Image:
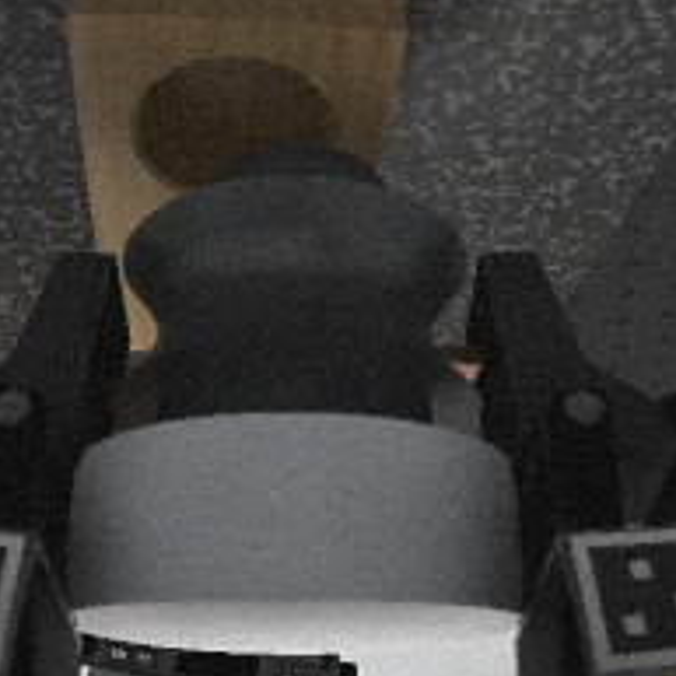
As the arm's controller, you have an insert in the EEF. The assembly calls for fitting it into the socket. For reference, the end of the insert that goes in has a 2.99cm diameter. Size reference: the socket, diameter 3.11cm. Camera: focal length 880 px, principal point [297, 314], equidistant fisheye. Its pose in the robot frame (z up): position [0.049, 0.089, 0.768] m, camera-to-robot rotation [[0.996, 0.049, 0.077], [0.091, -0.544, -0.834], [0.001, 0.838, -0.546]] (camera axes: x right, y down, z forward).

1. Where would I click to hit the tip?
[295, 199]
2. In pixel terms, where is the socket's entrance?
[235, 137]
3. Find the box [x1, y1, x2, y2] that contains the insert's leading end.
[204, 142, 386, 247]
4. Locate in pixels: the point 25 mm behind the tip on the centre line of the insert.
[294, 345]
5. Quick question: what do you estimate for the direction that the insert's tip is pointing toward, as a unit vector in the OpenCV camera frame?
[0.00, -0.89, 0.46]
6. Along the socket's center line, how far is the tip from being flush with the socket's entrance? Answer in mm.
6.9 mm
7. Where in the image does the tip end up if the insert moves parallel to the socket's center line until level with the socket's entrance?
[295, 166]
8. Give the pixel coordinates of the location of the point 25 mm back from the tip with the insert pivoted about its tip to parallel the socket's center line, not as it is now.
[295, 337]
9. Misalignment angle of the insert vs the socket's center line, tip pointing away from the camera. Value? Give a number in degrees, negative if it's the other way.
-6
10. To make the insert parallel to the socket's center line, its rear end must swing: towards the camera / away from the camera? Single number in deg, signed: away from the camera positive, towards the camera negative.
-6
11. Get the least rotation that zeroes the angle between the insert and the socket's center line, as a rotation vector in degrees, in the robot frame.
[-6, 0, 0]
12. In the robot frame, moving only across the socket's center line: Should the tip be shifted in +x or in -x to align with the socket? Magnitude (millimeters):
9.7 mm -x
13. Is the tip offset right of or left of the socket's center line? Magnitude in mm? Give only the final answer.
9.5 mm right
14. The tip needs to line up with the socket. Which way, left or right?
Left
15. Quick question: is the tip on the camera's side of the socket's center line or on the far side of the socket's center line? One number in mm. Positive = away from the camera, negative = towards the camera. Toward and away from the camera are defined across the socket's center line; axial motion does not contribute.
6.3
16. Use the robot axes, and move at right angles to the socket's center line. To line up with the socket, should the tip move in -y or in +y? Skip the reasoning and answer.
+y
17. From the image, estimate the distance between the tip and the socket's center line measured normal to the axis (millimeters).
11.4
